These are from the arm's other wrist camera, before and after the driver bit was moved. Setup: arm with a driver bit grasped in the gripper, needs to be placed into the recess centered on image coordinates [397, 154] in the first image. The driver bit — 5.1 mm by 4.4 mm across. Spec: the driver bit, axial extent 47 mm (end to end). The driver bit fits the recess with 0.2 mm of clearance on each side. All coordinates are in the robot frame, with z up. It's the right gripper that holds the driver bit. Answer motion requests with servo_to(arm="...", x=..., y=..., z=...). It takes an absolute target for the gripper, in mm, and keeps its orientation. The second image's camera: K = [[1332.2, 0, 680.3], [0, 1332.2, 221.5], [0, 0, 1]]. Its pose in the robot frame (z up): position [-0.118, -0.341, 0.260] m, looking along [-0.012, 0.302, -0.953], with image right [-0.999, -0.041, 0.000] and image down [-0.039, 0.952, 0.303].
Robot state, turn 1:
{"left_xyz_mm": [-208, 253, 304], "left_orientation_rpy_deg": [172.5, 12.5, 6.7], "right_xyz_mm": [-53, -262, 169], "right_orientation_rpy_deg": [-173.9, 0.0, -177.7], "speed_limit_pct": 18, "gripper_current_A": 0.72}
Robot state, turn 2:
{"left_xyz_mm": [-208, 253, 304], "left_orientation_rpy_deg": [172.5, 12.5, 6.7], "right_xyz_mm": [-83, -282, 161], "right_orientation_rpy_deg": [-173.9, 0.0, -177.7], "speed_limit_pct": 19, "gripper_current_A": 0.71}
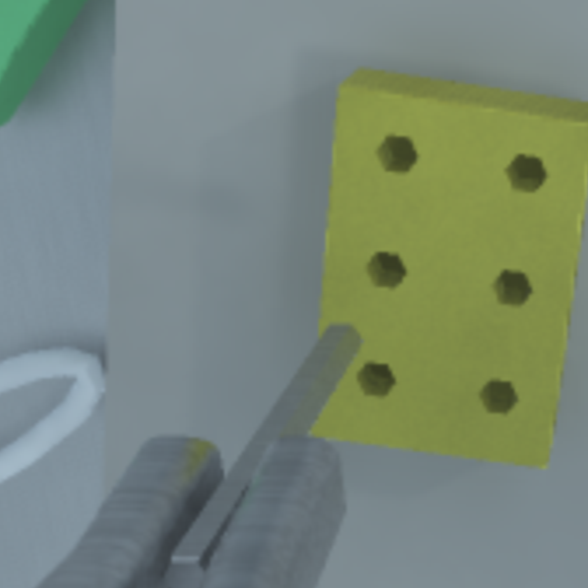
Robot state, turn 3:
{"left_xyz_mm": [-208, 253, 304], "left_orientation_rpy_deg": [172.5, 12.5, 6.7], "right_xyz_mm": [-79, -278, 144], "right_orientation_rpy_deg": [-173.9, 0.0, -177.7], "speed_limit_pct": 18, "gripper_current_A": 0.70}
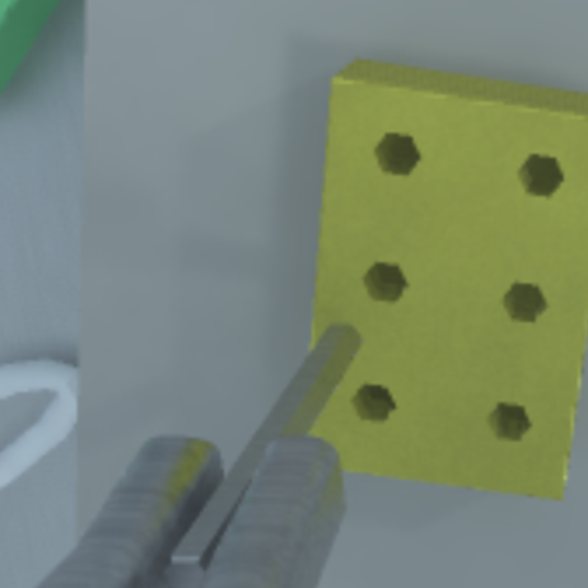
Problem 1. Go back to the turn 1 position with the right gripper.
servo_to(arm="right", x=-53, y=-262, z=169)
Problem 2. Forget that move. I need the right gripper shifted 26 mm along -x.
servo_to(arm="right", x=-105, y=-278, z=144)
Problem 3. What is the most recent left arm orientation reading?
[172.5, 12.5, 6.7]
